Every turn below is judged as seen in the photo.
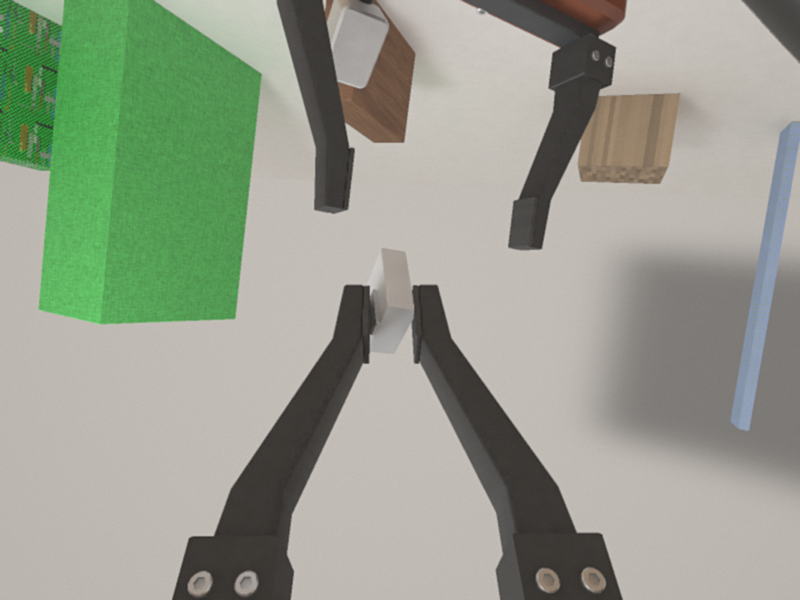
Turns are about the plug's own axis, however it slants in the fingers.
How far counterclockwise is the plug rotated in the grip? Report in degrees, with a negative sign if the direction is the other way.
-17
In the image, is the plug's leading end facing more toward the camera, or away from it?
away
